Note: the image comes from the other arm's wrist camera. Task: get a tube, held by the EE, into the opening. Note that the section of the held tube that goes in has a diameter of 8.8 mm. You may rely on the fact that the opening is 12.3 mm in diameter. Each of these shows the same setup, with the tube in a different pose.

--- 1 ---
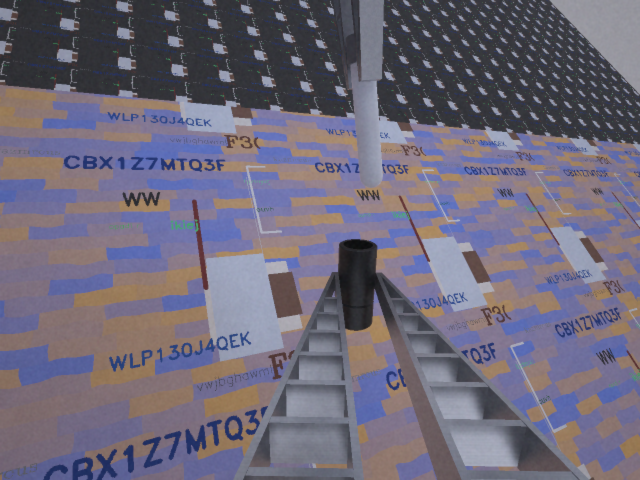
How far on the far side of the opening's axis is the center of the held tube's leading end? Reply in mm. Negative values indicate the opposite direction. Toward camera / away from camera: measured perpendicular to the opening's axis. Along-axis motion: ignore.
-2.0
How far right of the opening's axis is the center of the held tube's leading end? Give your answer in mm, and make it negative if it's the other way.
4.3
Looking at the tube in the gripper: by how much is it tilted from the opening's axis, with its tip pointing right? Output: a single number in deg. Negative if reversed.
8
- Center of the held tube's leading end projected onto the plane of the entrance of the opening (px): (368, 246)
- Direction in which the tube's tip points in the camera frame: [0.11, 0.96, 0.24]

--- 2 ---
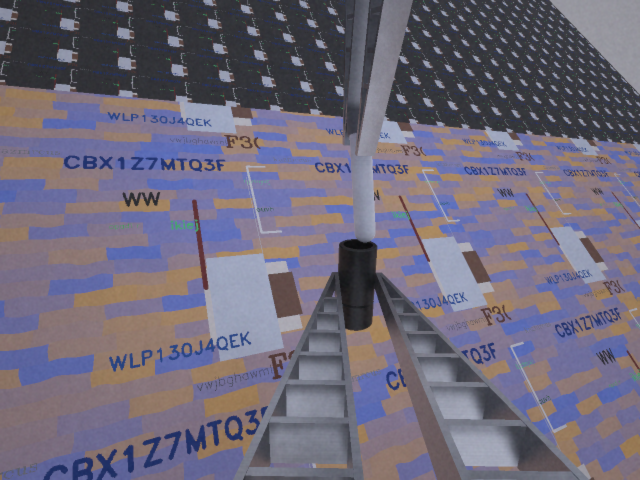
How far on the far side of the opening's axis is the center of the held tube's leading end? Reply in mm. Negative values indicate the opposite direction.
0.9
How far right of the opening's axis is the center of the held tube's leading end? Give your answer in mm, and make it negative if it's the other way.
3.0
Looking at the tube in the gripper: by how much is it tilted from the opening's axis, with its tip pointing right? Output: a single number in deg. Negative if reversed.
6
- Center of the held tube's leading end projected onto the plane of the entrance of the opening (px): (365, 244)
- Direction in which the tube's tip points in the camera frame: [0.06, 1.00, 0.05]

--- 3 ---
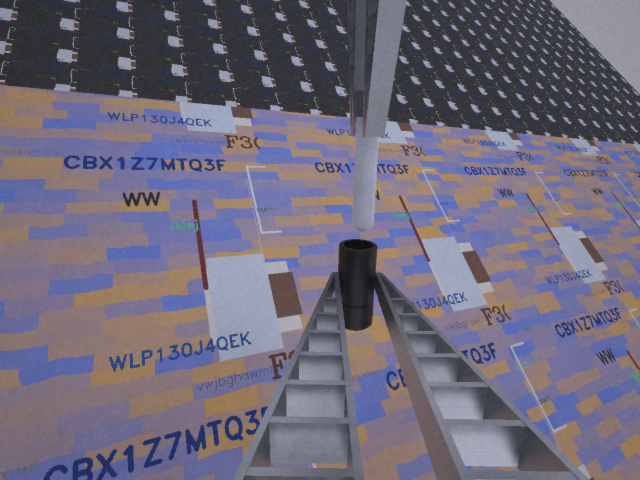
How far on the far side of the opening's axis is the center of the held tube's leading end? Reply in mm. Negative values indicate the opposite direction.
0.7
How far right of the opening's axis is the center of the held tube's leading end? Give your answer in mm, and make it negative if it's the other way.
1.5
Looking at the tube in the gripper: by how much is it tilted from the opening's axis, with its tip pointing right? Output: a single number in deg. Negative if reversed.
0
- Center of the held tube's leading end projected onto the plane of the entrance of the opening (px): (361, 244)
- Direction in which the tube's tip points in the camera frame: [-0.01, 0.95, 0.30]

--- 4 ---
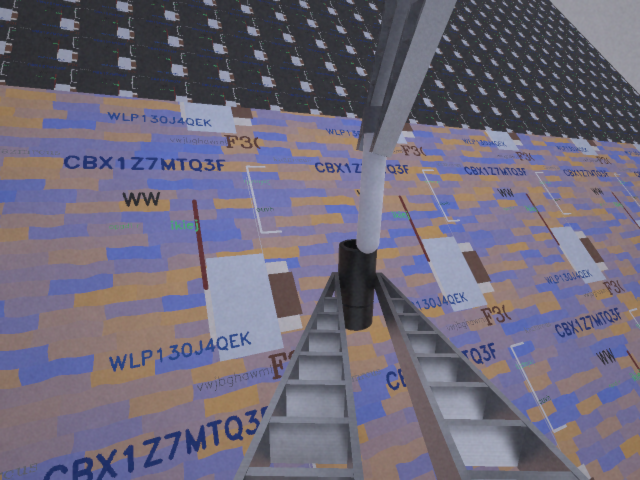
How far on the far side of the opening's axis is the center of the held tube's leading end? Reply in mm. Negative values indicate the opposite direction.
-10.7
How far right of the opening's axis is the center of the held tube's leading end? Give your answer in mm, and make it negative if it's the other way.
3.7
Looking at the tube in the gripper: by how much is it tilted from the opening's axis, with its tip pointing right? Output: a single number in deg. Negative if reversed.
-1
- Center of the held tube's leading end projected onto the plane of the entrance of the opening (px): (366, 253)
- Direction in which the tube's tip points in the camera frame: [-0.06, 0.99, 0.15]

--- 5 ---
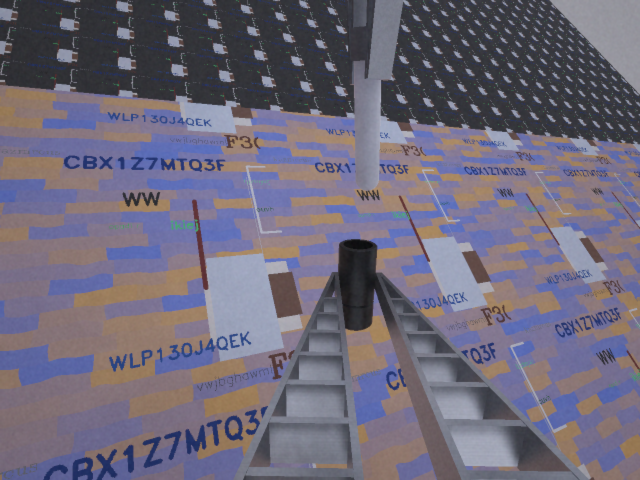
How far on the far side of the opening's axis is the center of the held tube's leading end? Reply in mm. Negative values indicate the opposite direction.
-5.1
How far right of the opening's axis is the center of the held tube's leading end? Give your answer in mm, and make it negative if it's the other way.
2.4
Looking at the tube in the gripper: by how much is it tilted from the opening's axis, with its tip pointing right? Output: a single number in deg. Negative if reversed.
3
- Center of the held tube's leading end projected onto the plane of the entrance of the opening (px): (363, 248)
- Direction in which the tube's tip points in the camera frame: [0.07, 0.86, 0.50]
